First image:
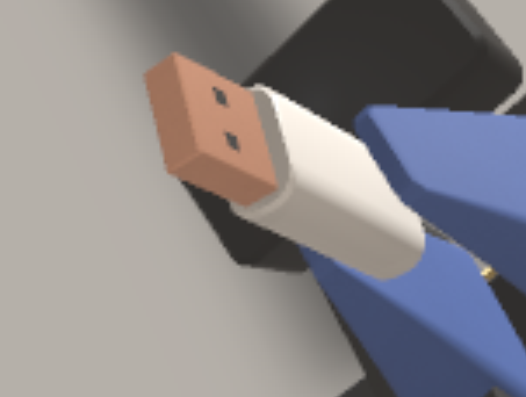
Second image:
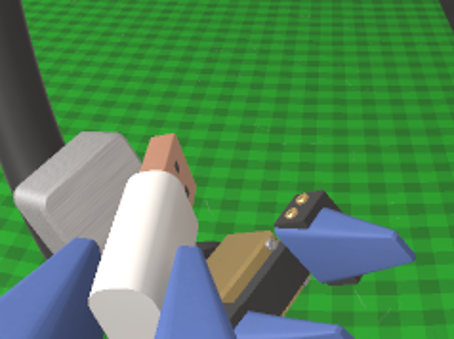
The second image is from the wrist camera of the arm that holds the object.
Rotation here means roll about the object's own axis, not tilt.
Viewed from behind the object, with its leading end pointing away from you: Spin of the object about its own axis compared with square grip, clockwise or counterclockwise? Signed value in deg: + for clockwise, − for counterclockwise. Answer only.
-14
